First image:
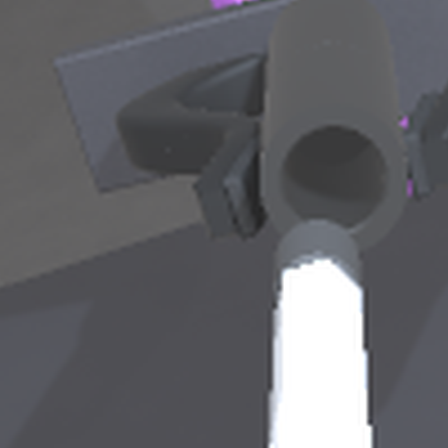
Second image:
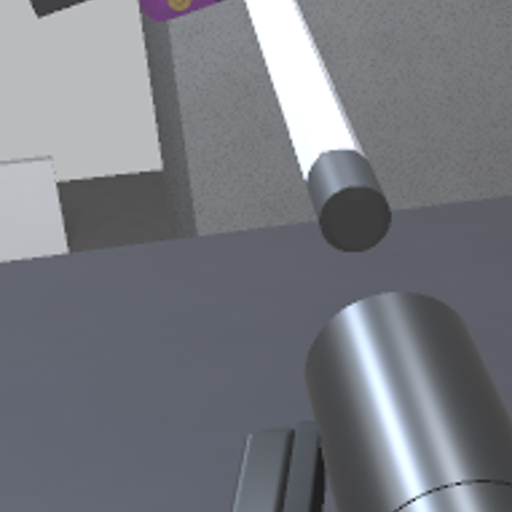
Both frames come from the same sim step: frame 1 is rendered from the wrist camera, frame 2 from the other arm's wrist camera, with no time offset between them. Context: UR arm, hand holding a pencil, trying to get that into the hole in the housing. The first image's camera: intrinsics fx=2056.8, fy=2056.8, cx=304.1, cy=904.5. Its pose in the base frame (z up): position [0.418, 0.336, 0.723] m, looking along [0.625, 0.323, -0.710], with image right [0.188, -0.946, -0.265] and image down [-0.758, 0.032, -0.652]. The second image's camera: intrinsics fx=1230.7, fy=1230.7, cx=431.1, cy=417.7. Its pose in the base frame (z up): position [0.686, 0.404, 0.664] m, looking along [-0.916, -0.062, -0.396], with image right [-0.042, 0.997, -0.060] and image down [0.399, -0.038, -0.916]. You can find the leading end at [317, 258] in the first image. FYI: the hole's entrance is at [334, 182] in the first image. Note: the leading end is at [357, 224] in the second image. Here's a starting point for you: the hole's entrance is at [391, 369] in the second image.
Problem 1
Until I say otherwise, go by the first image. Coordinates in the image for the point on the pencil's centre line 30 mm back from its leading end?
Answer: [318, 387]
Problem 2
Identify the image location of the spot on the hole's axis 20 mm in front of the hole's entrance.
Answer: [336, 247]
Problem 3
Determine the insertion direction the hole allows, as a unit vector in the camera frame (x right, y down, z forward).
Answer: [0.00, -0.57, 0.82]
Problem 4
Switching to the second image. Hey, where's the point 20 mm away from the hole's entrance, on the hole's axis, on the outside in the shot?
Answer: [351, 257]
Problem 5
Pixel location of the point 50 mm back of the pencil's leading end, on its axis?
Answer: [292, 56]
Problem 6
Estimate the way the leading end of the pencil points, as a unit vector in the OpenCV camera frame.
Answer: [0.22, 0.56, -0.80]
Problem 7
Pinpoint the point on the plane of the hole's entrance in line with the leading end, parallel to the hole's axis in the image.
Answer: [408, 356]
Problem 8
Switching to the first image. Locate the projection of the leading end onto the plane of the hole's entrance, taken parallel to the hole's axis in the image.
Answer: [316, 176]
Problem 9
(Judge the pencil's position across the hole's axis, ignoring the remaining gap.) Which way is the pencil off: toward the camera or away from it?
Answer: Toward the camera, 1 mm.
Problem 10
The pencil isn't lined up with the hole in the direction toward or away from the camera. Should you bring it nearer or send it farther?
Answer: Farther
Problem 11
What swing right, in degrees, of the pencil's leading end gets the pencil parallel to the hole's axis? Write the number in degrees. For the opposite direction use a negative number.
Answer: 0
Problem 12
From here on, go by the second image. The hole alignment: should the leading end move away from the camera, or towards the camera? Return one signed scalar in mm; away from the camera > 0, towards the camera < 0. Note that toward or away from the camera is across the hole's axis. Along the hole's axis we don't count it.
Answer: 1
